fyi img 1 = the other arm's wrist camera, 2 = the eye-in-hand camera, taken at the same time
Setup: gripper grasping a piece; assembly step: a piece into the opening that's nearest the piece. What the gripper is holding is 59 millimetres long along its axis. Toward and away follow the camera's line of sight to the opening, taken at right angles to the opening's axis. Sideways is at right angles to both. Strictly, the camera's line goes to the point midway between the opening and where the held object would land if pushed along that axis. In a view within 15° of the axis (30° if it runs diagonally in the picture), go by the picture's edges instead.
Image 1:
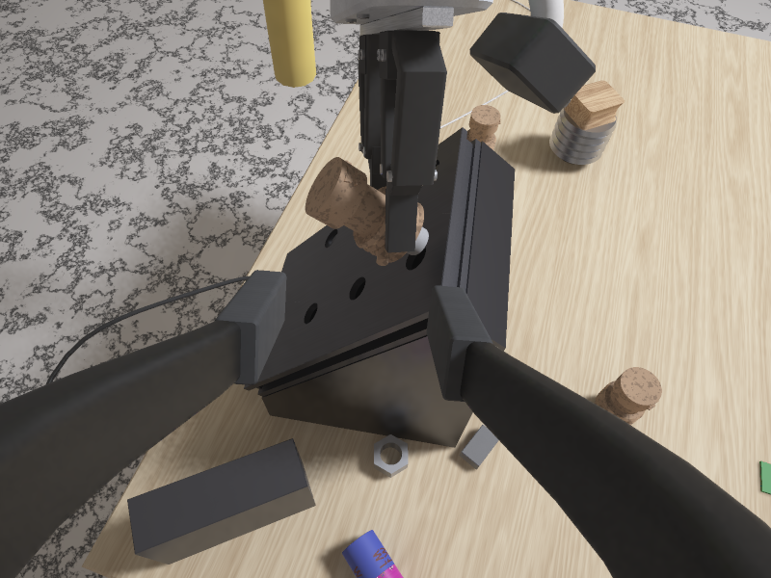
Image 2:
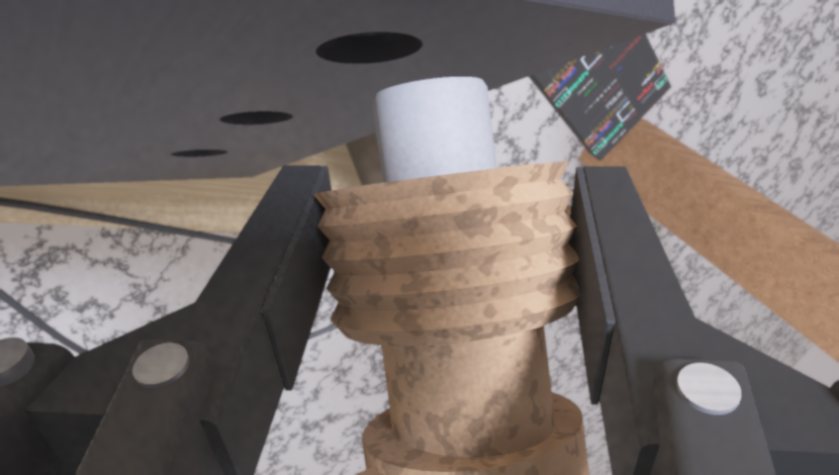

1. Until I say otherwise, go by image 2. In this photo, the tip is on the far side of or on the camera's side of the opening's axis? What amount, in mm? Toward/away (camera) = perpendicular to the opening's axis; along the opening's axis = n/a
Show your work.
Image 2: tip at (429, 89), opening at (369, 49)
Image 1: tip at (419, 242), opening at (415, 257)
Let g be the gap along the axis, d the offset away from image 2's camera, and s the offset to the right in image 2
s ≈ 7.7 mm
In image 2 it looks 5.6 mm out along the axis: 0.96 g + 0.28 d - 0.01 s = 5.6
In image 1 it looks -7.1 mm across the axis (down is positive): 0.96 d + 0.27 s = -7.1
Solving: g = 8.7 mm, d = -9.6 mm
Final answer: Camera's side, 9.6 mm
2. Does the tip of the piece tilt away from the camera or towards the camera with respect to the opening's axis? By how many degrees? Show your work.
Tip at (429, 89)
50 mm back along its center line: (475, 459)
If it were straight, that would be at (463, 468)
The difference has a component of 6.7 px away from the camera
At about 3.01 px/mm, that's 6.7 / 3.01 = 2.2 mm
Its tail end leans asin(2.2 / 50) = 3° that way, so its tip points towards the camera
Final answer: Towards, 3 degrees
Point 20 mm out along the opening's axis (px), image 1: (387, 238)
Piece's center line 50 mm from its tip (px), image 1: (338, 194)
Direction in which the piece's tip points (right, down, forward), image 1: [0.78, 0.39, 0.49]
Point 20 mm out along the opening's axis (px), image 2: (382, 185)
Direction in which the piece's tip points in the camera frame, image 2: [-0.13, -0.99, -0.05]
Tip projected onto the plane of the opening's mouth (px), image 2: (422, 23)
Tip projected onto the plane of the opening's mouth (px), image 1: (431, 250)
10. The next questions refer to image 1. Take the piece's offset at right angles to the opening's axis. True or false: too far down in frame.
False
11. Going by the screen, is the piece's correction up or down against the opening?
The correction is down on the screen.
